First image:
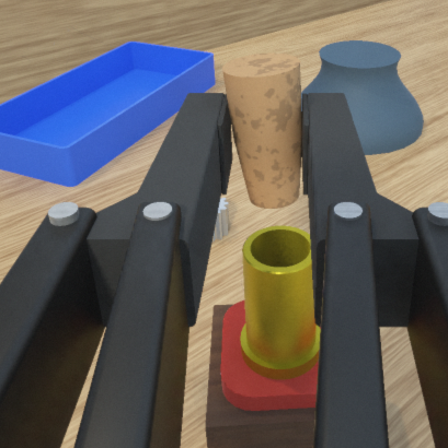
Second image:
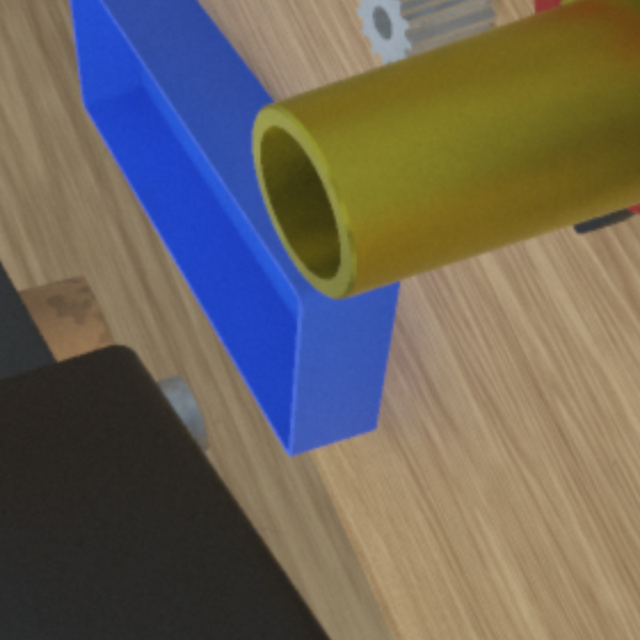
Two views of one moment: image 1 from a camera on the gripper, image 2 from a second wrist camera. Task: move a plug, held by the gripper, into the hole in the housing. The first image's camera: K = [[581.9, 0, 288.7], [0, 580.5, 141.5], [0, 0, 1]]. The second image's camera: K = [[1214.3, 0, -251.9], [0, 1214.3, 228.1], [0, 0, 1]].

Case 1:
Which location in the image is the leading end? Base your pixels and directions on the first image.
(274, 195)

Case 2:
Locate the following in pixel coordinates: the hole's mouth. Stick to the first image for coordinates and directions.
(280, 247)

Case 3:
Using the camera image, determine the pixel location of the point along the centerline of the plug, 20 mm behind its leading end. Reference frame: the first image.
(267, 126)

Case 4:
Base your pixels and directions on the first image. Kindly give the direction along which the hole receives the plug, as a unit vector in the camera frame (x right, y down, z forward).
[0.00, 0.88, 0.47]

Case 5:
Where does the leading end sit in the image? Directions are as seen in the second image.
(106, 333)

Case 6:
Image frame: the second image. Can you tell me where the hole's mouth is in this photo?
(298, 202)

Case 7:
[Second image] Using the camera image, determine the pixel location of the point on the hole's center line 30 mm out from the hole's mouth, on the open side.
(40, 288)

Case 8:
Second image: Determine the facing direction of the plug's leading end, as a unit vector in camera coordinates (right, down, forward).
[0.92, -0.36, -0.17]

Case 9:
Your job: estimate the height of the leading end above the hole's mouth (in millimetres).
26

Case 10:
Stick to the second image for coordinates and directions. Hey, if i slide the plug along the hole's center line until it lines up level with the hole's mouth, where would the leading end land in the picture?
(350, 254)

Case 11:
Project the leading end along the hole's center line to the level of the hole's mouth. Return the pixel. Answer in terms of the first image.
(275, 272)

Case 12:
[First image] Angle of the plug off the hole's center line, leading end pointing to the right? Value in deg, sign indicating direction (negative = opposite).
+4

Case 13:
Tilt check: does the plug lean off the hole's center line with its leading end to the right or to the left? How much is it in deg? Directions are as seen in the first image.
4 deg right

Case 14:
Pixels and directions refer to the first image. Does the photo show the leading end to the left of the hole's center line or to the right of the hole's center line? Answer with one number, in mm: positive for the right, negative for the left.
-2

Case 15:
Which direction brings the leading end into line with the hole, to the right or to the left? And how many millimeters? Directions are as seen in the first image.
2 mm right

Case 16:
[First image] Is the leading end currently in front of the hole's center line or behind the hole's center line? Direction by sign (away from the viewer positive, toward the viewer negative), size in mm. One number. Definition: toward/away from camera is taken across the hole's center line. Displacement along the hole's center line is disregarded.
-11

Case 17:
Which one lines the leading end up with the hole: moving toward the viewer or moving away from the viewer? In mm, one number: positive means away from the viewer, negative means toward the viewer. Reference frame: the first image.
+11

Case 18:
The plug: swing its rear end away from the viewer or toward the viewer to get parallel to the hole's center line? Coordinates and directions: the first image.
toward

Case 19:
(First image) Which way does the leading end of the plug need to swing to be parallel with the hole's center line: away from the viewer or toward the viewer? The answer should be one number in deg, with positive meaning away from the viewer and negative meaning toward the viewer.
+3

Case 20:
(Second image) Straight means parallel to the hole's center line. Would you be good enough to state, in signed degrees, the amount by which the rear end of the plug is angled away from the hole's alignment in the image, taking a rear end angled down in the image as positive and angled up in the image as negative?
+2°
